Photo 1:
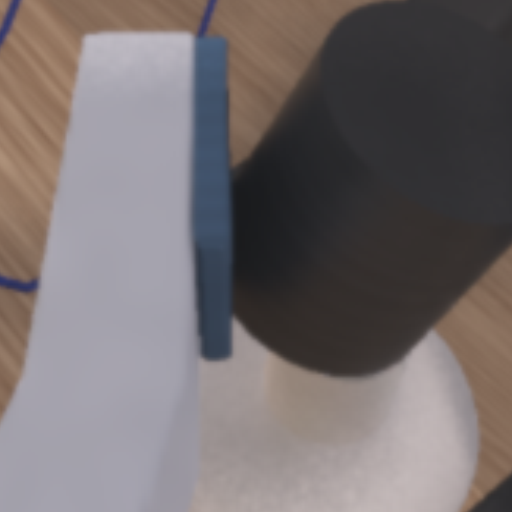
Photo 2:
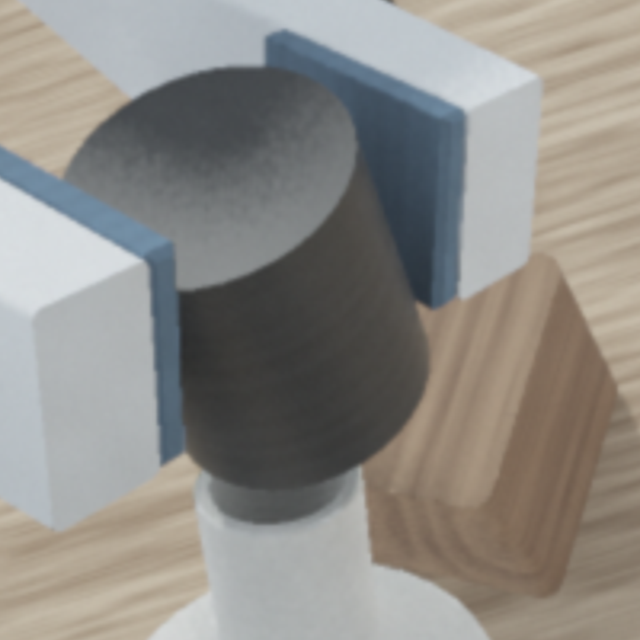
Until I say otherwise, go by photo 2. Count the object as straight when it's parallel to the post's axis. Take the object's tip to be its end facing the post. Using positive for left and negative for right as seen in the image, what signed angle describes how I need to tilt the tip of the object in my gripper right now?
11°
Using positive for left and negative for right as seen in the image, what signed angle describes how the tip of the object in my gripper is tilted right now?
-11°
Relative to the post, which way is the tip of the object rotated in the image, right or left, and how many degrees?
Right, 11 degrees
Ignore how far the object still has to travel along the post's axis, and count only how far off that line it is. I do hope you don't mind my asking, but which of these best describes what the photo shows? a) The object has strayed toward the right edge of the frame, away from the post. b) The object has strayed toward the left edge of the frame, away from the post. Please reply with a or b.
a
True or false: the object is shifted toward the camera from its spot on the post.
False
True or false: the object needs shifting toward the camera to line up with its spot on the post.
True
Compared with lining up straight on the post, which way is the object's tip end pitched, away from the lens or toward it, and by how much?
Away from the lens, 15°
